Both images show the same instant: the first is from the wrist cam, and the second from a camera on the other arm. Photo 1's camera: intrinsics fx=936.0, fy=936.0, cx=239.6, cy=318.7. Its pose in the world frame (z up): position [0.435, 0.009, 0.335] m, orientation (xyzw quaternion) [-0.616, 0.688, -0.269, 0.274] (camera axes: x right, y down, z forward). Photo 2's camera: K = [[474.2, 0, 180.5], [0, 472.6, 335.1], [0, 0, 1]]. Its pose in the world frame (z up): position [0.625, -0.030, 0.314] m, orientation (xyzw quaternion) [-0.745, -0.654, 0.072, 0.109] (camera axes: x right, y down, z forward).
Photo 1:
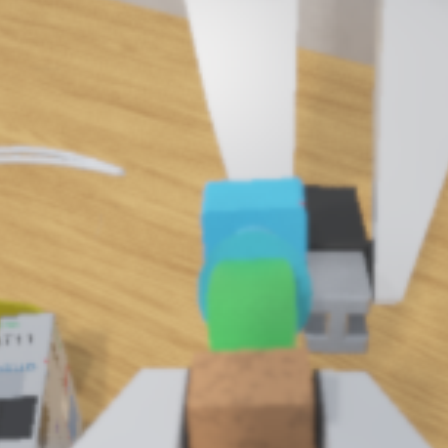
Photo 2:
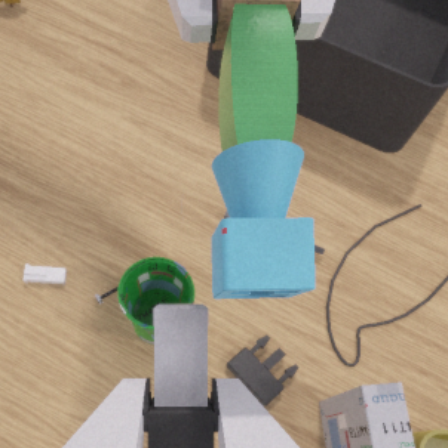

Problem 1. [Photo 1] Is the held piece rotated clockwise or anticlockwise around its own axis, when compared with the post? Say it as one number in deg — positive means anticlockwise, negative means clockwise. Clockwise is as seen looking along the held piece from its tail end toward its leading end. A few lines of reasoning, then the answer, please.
Across its leading end, its midline runs from (207, 225) to (303, 221)
Matched to the post, that would run from (207, 222) to (303, 223)
So it's rolled about 4° anticlockwise
=> 4
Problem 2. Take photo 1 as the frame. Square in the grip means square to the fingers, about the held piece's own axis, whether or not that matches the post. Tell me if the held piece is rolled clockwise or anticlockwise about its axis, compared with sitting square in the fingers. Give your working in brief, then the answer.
Across its leading end, its midline runs from (207, 225) to (303, 221)
Square in the fingers, that would run from (207, 222) to (303, 223)
So it's rolled about 4° anticlockwise
=> anticlockwise
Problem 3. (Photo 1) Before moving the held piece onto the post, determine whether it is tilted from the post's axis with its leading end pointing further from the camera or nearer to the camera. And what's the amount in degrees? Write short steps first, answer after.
If it were straight, the held piece would be seen about 19° from end-on
It's seen about 25° from end-on
Its tail end leans 25 - 19 = 6° further from the camera, so its leading end points nearer to the camera
=> 6° nearer
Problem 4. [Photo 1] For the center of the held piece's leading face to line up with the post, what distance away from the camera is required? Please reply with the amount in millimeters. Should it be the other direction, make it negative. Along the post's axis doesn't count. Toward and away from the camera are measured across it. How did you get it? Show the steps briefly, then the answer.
Photo 1: leading end at (255, 223), post at (337, 326)
Photo 2: leading end at (260, 294), post at (180, 304)
Let g be the gap along the axis, d the offset away from photo 1's camera, and s the offset to the right in photo 1
s ≈ -17.1 mm
In photo 1 it looks -23.9 mm out along the axis: 0.43 g + 0.9 d + 0.09 s = -23.9
In photo 2 it looks 2.4 mm out along the axis: 1.0 g + 0.03 d = 2.4
Solving: g = 3.2 mm, d = -26.4 mm
=> 26.4
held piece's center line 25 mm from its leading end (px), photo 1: (254, 279)
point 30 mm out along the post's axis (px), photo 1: (344, 390)
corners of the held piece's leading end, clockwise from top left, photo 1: (204, 181), (302, 176), (304, 263), (211, 267)
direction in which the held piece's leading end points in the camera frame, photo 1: [0.02, -0.51, 0.86]
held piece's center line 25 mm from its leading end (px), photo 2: (257, 189)
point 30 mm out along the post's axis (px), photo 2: (180, 199)
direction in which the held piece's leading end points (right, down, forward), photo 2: [0.02, 1.00, -0.01]
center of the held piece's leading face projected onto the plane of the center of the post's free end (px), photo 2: (260, 307)
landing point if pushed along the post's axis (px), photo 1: (255, 218)
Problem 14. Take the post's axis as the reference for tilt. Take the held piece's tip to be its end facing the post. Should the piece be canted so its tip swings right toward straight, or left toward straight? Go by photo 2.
Left
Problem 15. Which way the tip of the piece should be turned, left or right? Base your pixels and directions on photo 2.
It should be turned to the left.
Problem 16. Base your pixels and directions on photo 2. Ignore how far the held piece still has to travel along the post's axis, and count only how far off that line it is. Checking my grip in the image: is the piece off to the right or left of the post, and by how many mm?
Right, 20.5 mm
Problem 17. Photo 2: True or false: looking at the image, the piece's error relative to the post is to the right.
True
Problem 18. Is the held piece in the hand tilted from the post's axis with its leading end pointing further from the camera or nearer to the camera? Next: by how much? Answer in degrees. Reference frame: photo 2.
6° nearer
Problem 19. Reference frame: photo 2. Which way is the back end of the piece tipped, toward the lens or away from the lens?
Away from the lens
